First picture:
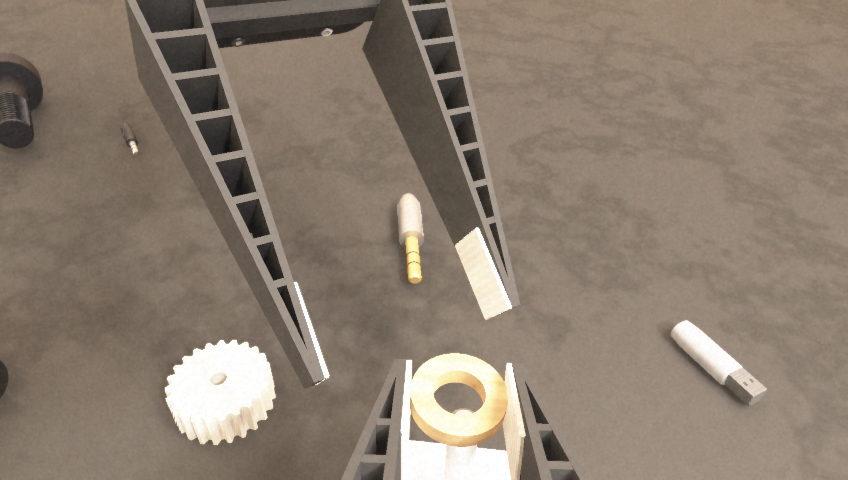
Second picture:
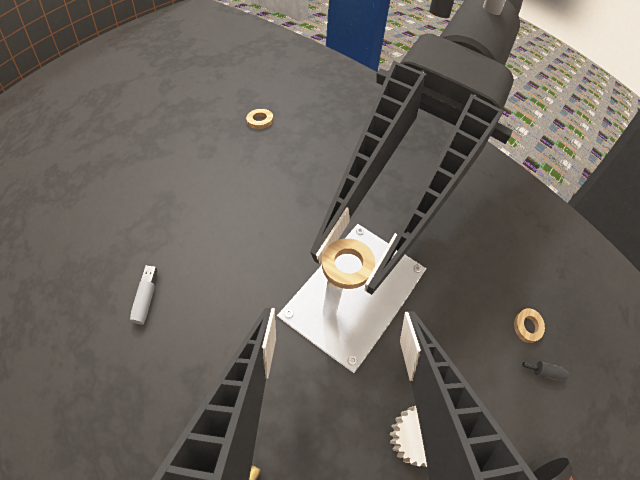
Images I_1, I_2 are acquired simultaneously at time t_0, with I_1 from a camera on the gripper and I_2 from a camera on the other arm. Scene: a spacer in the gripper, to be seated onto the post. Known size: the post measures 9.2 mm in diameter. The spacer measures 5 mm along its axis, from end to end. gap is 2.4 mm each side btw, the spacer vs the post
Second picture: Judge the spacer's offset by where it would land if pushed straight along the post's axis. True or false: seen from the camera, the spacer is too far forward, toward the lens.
False
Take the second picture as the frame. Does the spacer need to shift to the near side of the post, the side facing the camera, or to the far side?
near
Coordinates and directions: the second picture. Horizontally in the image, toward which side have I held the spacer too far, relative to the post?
The right.
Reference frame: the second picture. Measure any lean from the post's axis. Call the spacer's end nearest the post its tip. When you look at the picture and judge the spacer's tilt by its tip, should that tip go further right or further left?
The tip should go further left.
